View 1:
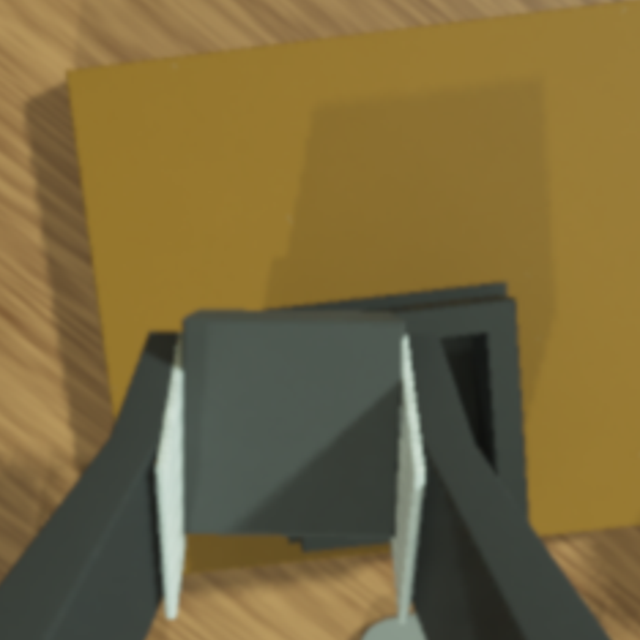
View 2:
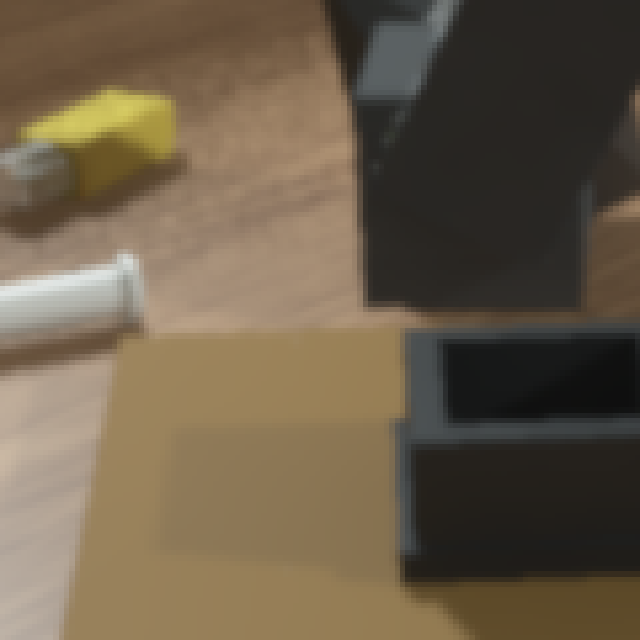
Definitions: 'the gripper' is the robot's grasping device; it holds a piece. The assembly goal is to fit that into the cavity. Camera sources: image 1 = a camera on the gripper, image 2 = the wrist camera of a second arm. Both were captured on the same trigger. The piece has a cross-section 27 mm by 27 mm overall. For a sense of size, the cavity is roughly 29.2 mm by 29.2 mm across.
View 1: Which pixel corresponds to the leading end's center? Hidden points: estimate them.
(290, 403)

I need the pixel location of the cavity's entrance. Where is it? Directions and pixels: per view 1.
(406, 428)

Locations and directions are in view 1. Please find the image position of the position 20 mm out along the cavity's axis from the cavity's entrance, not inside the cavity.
(424, 447)

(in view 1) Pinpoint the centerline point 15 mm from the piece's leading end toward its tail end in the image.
(290, 417)

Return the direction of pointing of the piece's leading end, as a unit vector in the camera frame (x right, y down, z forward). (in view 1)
[0.05, -0.22, 0.97]

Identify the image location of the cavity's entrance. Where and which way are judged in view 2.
(545, 377)

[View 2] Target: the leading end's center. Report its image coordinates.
(480, 267)

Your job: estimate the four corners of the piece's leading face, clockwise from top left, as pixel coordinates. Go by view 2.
(389, 225), (587, 227), (579, 312), (367, 310)

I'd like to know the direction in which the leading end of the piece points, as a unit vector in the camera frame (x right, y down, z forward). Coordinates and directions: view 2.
[0.02, 0.84, 0.55]

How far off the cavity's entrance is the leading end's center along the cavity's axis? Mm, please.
25 mm

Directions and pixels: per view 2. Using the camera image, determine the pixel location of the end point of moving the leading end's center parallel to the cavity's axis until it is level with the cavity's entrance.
(484, 440)

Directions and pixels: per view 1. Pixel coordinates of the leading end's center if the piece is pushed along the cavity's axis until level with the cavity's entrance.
(285, 385)

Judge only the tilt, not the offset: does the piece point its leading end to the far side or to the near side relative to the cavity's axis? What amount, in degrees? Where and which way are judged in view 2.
far side, 2°

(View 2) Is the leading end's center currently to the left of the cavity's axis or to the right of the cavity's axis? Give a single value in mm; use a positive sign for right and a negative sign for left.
-8

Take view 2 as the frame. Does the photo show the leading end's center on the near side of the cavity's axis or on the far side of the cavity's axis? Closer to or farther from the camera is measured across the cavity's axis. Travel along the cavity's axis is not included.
near side

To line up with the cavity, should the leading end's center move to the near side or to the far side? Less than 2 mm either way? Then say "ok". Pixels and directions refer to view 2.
far side

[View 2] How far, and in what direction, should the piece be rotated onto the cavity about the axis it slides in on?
7 degrees counterclockwise

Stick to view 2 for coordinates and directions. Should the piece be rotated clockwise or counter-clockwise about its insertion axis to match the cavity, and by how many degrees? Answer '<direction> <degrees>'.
counter-clockwise 7
